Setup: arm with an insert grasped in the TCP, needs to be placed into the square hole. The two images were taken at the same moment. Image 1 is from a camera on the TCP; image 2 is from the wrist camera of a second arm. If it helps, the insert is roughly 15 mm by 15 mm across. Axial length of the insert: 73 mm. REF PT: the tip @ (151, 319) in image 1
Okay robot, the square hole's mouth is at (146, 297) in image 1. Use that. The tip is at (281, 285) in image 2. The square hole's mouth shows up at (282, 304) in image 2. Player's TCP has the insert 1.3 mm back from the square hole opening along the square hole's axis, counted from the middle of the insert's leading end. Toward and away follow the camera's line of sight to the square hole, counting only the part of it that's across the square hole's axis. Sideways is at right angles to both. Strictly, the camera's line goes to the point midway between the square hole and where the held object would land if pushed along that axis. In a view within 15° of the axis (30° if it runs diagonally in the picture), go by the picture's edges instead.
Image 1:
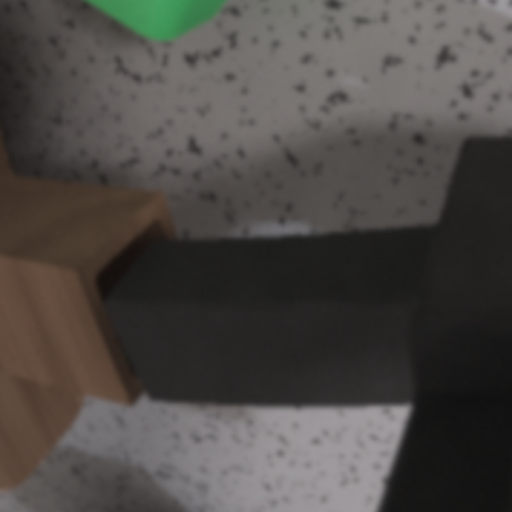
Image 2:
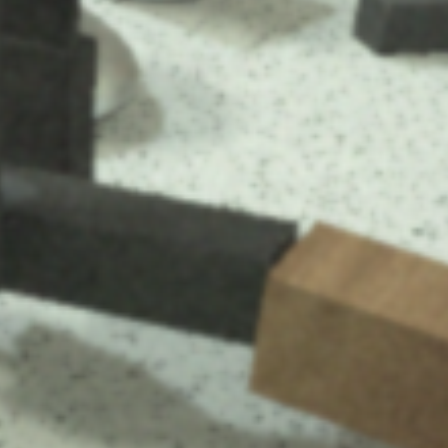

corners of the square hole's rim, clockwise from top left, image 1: (92, 277), (159, 214), (191, 313), (135, 382)

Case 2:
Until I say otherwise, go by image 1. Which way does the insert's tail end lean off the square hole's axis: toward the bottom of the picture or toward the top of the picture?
up

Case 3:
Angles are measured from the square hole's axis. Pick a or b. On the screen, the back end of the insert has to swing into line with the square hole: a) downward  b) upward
a
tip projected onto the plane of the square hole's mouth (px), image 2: (288, 288)

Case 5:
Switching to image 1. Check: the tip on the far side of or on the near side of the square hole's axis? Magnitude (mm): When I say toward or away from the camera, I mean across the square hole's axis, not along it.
near side, 0.4 mm

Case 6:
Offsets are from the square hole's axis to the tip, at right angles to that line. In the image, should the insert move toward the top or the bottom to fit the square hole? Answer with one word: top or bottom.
top

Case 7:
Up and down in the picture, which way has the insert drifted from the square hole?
Down
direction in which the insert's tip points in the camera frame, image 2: [0.94, 0.21, -0.26]
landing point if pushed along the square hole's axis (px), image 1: (142, 318)

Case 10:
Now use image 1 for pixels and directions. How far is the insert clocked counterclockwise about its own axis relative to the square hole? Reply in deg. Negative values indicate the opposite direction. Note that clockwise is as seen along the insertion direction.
0
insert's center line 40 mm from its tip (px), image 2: (35, 233)

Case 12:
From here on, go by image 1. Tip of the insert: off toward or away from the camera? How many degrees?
Toward, 3°

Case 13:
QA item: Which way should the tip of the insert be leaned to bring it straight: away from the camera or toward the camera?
The tip should be leaned 3° away from the camera.
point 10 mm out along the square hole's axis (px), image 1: (214, 306)
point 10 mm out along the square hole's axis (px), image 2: (220, 282)
